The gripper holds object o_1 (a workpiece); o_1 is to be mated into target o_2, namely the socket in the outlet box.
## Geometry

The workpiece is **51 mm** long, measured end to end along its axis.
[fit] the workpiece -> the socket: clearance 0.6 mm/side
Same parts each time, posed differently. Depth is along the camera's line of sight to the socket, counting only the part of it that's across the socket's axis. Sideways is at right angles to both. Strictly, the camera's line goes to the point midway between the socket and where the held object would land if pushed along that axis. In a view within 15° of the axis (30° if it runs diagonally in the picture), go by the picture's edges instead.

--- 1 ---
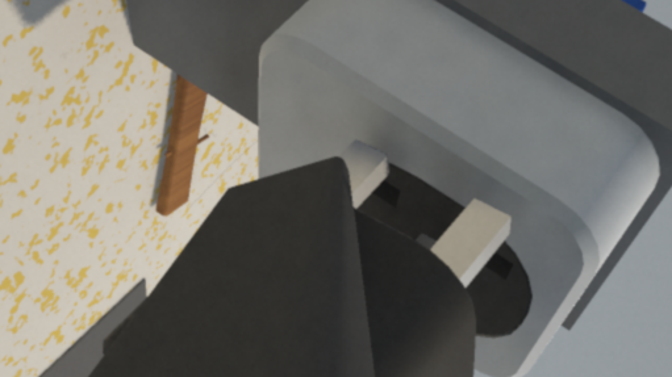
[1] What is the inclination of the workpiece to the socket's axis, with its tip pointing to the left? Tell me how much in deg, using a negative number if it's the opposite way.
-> -1
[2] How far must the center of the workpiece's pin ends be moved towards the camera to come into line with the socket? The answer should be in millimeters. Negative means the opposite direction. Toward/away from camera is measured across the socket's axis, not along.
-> -12

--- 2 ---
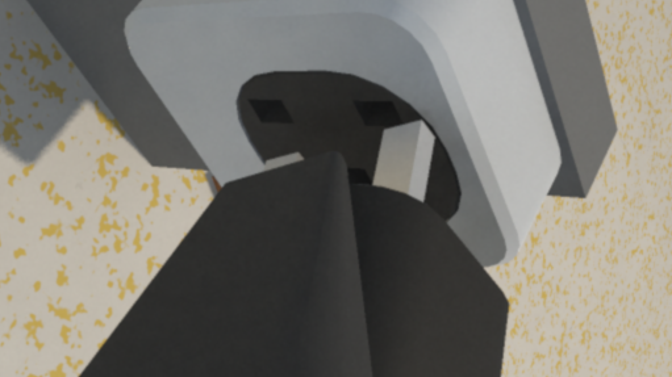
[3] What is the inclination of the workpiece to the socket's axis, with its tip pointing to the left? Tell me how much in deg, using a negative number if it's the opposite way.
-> 16
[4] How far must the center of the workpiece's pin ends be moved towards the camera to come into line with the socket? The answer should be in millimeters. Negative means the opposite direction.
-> -7

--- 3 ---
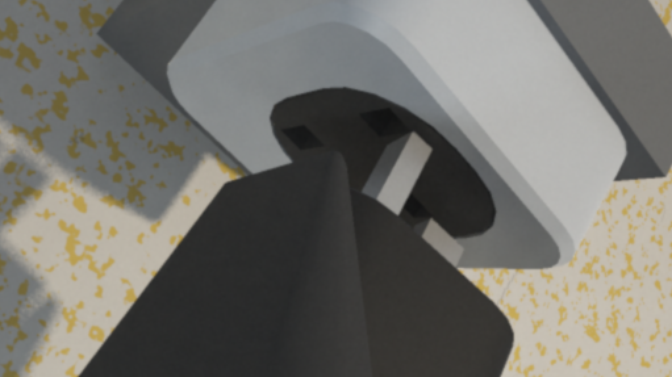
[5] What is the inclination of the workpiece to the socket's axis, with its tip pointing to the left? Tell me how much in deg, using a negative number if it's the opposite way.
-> 3

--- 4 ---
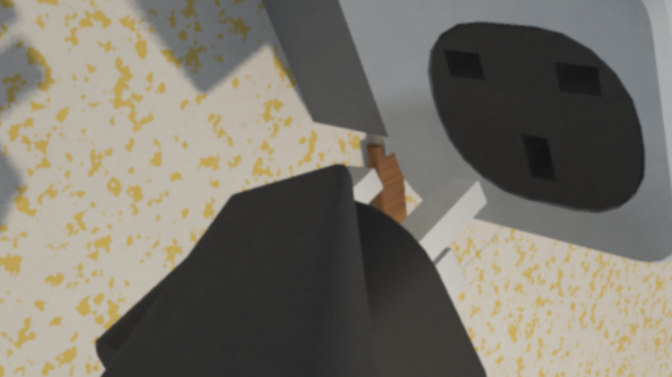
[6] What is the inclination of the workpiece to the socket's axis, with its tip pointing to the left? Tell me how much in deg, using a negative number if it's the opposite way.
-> 0
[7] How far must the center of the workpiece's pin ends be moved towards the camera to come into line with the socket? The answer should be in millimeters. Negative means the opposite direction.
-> 6

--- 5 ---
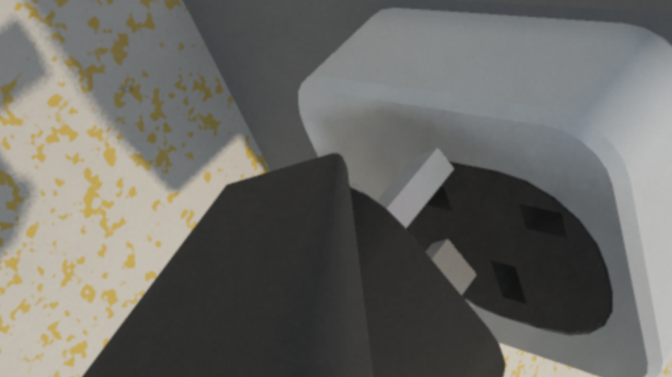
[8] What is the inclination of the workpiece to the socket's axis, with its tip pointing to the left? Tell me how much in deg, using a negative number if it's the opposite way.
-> 2
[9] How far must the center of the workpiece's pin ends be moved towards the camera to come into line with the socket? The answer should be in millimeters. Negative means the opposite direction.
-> -1

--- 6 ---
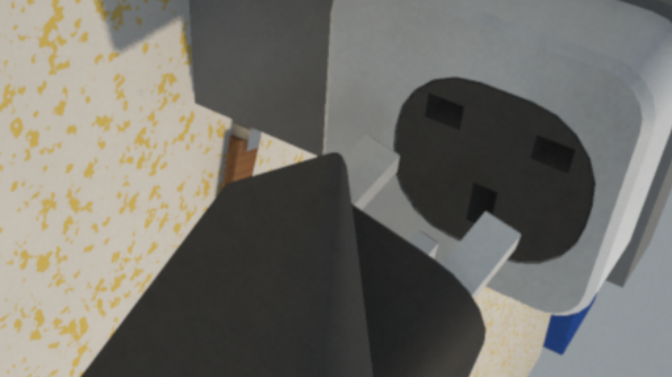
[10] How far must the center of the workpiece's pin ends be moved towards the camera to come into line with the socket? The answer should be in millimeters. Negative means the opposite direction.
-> -10

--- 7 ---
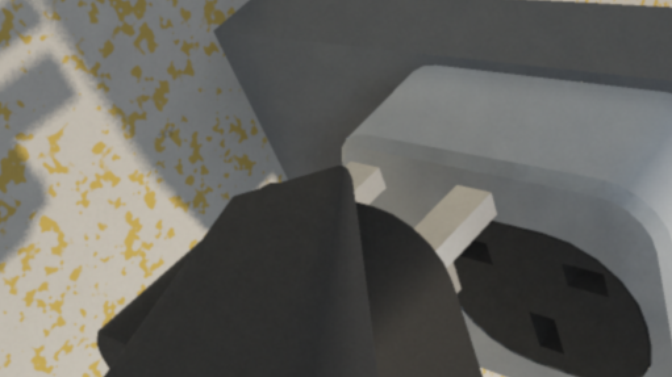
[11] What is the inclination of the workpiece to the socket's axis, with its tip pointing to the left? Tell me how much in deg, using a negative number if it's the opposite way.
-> -2
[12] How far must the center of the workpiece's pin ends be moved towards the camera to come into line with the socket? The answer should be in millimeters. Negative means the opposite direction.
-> -7

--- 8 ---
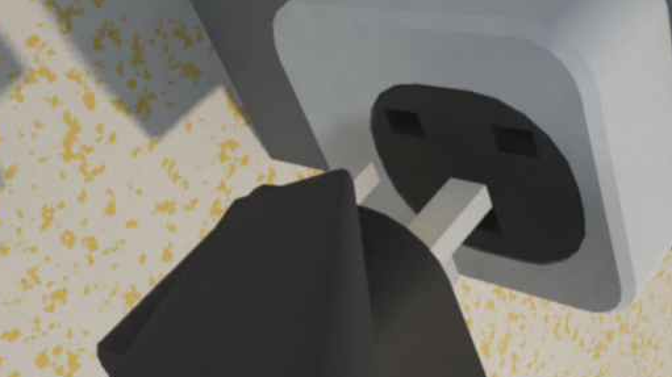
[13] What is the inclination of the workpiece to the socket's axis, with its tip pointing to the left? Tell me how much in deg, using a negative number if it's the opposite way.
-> 0
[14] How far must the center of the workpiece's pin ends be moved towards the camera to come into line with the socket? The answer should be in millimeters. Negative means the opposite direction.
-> 0
